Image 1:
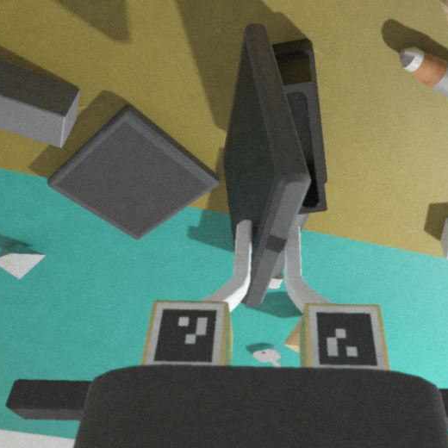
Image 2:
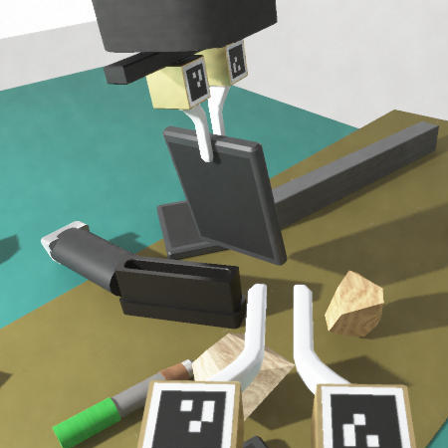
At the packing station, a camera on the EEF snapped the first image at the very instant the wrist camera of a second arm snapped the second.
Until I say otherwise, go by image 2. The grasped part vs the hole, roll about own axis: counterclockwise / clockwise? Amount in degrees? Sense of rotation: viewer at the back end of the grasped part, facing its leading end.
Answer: clockwise, 22°
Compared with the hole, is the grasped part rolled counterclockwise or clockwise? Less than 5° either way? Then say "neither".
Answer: clockwise
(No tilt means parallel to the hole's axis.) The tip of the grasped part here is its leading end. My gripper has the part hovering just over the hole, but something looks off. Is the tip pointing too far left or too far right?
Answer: Too far right.
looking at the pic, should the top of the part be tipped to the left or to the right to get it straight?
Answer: right
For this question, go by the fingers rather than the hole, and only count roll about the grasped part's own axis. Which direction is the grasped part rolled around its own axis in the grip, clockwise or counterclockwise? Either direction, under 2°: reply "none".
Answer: clockwise
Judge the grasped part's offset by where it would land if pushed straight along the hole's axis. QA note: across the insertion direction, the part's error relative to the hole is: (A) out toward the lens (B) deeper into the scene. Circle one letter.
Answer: B
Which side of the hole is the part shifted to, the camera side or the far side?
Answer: The far side, 4 mm.
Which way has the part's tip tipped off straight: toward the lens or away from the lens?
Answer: Away from the lens, by 4°.
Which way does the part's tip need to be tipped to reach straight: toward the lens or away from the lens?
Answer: Toward the lens, by 4°.
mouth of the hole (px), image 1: [302, 157]
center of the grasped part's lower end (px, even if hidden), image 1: [241, 100]
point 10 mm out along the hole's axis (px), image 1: [304, 173]
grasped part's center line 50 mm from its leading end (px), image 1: [260, 203]
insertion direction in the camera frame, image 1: [0.00, -0.74, 0.67]
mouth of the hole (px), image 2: [176, 268]
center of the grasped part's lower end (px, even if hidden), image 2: [242, 250]
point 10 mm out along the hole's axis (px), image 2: [172, 252]
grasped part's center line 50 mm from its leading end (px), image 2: [219, 171]
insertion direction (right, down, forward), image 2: [0.05, 0.78, 0.62]
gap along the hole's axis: 3 mm
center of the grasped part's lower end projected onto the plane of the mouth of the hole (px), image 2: [243, 254]
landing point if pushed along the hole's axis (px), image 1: [241, 96]
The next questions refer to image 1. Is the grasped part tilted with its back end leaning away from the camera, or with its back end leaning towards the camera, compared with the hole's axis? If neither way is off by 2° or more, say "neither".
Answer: away
